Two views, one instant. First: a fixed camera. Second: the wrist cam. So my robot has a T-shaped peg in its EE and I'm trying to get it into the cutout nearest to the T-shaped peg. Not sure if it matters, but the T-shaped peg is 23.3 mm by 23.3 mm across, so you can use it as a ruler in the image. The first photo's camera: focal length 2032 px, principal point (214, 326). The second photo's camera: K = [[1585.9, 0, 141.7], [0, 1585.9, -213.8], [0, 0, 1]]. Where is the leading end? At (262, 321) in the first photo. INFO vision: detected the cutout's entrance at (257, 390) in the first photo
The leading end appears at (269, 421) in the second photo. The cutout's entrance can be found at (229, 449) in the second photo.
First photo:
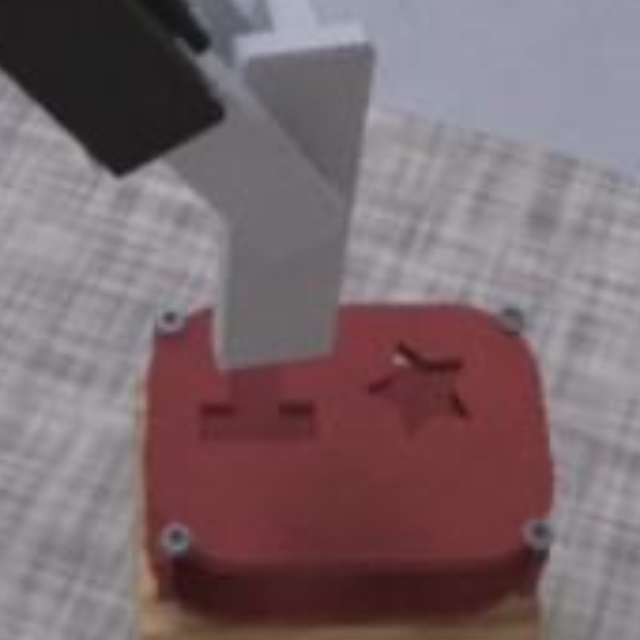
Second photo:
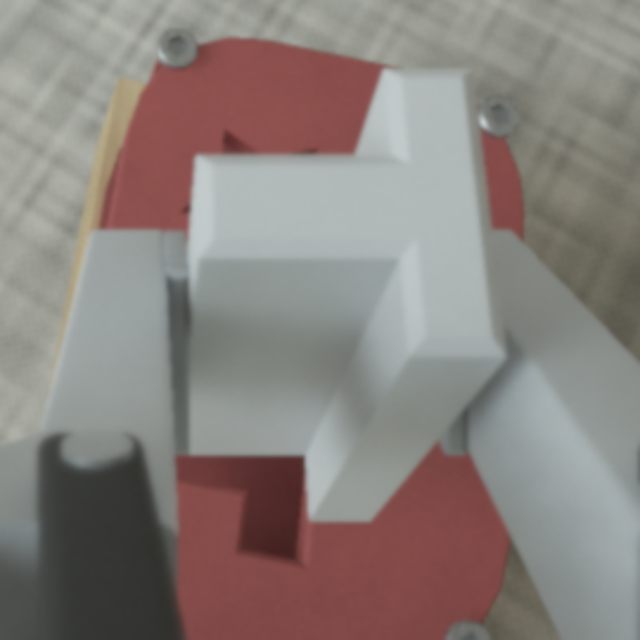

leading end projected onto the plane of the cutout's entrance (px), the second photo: (228, 457)
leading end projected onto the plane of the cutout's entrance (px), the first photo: (253, 390)
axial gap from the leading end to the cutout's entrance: 29.6 mm
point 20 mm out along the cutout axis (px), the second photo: (255, 425)

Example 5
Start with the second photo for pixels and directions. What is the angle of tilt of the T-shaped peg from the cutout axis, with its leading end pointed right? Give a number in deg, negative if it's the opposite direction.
7

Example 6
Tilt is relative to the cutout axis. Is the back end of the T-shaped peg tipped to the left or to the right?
left

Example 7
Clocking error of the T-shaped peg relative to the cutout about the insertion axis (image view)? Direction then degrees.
CCW 10 deg

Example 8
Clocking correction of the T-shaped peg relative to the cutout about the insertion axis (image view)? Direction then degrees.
CW 10 deg
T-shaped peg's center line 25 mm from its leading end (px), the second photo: (284, 377)

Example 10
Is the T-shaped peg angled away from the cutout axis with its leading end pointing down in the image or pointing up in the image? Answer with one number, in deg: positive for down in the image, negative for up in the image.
1

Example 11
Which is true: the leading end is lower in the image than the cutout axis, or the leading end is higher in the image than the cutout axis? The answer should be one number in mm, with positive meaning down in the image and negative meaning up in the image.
1.0

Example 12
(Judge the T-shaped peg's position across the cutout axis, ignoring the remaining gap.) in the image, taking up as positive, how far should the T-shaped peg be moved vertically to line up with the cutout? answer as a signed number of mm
+1.0 mm
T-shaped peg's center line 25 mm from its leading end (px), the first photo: (270, 243)
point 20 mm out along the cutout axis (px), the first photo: (263, 344)

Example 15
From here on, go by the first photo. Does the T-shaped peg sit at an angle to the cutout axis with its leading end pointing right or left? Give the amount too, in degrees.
1 degree right

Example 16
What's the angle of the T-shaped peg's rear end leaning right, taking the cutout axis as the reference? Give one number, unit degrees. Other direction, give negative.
-1
